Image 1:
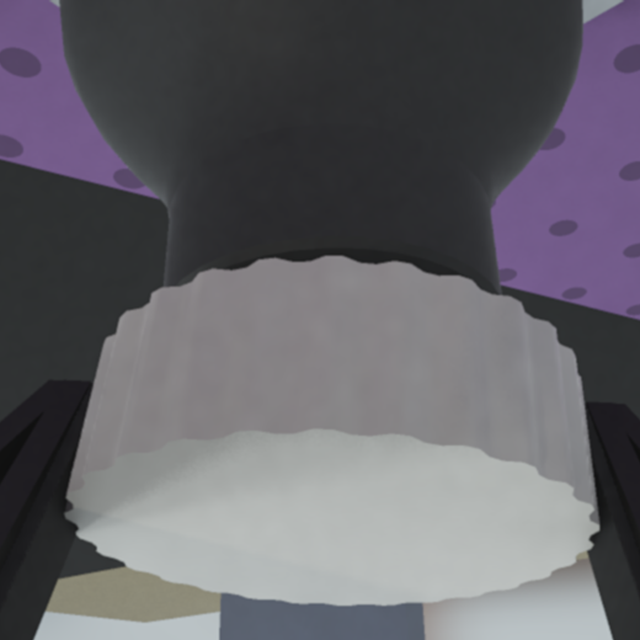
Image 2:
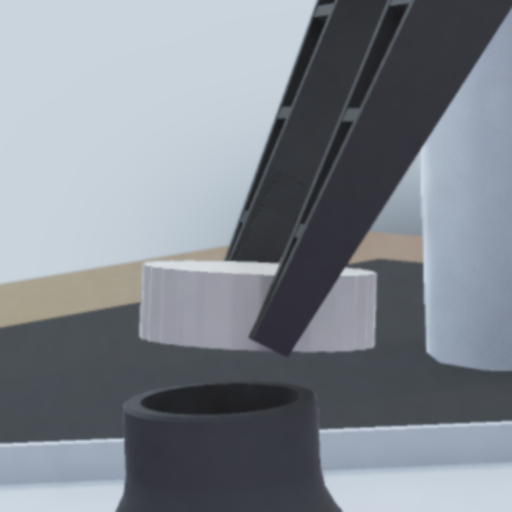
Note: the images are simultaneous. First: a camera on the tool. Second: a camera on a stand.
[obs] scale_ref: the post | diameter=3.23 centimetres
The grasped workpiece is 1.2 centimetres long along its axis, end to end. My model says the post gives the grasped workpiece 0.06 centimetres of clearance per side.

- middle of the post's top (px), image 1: (335, 336)
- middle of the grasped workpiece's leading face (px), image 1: (343, 399)
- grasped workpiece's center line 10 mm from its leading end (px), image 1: (337, 515)
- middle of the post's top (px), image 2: (220, 398)
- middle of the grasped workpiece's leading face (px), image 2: (256, 341)
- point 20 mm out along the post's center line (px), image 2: (214, 278)
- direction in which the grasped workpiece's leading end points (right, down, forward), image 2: [-0.04, 1.00, -0.02]
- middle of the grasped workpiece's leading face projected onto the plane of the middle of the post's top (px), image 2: (259, 396)
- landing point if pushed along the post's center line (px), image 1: (340, 303)
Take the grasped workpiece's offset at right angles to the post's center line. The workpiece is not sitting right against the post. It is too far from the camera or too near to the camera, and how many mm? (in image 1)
Too near to the camera, by 6.4 mm.
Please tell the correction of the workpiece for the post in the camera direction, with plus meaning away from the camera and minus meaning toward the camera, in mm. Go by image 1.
+6.4 mm
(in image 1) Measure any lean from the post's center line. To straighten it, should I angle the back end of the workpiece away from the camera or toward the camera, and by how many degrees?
Away from the camera, 5.7 degrees
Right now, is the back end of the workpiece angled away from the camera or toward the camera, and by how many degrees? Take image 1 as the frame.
Toward the camera, 5.7 degrees
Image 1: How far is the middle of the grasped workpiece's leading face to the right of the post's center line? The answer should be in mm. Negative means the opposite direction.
0.6
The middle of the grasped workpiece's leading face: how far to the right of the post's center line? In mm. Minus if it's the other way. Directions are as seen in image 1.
0.6
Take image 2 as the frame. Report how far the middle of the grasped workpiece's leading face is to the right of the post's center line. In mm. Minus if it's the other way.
6.4
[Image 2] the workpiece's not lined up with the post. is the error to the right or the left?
to the right
